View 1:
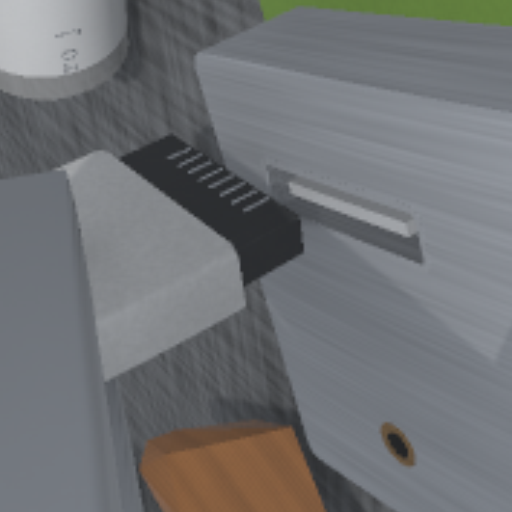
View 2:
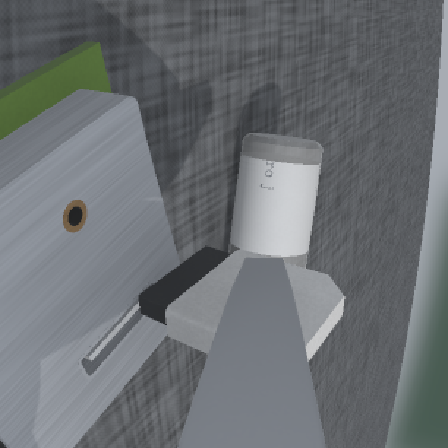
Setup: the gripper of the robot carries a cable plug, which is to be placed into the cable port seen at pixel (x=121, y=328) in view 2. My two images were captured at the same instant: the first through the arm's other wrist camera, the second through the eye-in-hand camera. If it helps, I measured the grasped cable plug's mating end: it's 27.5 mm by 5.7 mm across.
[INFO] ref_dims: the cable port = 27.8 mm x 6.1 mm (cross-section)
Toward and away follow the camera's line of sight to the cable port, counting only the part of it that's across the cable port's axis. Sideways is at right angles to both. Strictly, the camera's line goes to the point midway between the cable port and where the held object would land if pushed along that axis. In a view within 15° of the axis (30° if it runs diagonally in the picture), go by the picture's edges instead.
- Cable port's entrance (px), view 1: (338, 210)
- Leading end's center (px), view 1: (234, 189)
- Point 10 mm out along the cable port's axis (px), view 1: (263, 252)
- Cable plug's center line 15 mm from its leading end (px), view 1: (130, 241)
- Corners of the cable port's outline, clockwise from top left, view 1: (264, 163), (413, 214), (425, 265), (277, 207)
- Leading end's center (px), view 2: (174, 277)
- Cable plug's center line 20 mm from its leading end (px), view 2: (243, 303)
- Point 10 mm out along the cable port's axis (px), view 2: (155, 343)
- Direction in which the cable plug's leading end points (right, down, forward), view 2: [-0.87, -0.14, 0.47]
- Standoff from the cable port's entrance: 2.4 mm
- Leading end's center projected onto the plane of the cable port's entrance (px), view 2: (166, 274)
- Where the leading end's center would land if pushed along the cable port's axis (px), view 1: (250, 181)
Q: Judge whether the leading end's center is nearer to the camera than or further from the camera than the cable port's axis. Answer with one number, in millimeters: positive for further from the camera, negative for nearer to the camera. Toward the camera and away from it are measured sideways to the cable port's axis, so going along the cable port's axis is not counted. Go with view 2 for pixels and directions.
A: 9.8
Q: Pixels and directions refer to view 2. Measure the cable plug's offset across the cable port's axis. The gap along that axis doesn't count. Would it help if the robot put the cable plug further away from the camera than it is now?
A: No
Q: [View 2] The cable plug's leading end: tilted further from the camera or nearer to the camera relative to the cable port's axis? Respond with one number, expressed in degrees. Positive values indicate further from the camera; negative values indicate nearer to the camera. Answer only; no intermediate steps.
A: 0
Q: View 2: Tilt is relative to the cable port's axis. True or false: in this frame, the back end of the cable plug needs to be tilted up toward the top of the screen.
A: True
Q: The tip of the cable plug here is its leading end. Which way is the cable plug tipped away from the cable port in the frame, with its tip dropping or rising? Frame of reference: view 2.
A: rising
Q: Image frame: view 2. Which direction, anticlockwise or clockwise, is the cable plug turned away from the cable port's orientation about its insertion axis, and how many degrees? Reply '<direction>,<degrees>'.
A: clockwise,13
